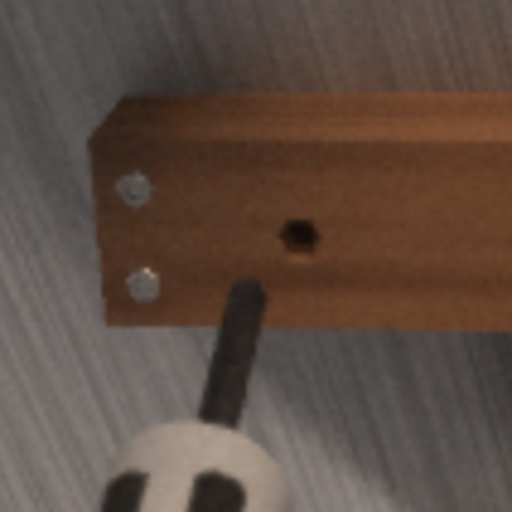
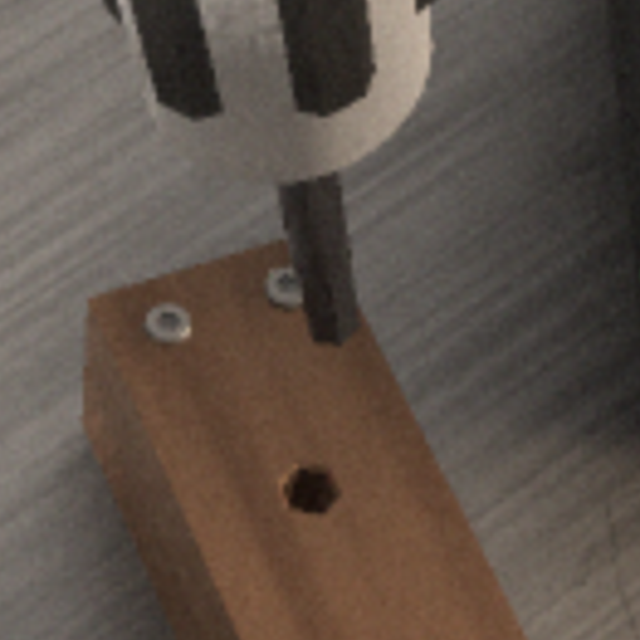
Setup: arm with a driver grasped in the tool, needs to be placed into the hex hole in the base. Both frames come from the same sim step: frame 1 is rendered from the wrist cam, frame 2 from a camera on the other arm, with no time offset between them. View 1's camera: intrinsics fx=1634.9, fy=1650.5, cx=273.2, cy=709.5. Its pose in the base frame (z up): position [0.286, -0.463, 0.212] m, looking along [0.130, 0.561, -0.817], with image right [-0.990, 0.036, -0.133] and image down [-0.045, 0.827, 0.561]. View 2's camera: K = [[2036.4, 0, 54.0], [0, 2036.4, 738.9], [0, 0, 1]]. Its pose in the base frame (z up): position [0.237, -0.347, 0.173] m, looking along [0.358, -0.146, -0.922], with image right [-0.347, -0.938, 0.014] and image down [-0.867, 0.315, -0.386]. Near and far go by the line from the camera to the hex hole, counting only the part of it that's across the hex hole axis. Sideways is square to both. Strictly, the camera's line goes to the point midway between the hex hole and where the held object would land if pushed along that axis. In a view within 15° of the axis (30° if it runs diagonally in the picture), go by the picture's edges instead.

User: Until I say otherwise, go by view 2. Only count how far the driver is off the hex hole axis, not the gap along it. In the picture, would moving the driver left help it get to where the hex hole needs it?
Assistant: No

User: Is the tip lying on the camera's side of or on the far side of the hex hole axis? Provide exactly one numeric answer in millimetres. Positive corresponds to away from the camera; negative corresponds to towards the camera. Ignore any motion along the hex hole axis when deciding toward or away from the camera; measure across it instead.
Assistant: 2.9

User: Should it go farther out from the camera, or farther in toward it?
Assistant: Farther in toward the camera, 2.9 mm.

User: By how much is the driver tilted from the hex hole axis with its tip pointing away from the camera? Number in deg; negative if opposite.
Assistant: 8

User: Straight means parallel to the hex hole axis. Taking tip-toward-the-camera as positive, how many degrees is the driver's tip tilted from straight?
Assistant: -8 degrees

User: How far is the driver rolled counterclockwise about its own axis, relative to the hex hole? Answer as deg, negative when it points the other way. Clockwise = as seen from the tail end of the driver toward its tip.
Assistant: -5
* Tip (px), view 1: [248, 294]
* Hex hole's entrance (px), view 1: [299, 239]
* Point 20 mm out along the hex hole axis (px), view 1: [277, 300]
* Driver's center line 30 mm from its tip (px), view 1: [205, 473]
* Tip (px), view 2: [333, 325]
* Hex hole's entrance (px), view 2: [309, 488]
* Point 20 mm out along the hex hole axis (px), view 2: [342, 358]
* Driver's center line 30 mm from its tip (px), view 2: [291, 91]
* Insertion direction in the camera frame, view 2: [-0.01, 0.39, 0.92]
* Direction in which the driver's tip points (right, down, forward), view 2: [0.22, 0.31, 0.93]
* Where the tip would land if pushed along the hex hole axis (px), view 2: [301, 456]
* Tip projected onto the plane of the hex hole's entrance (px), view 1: [272, 234]
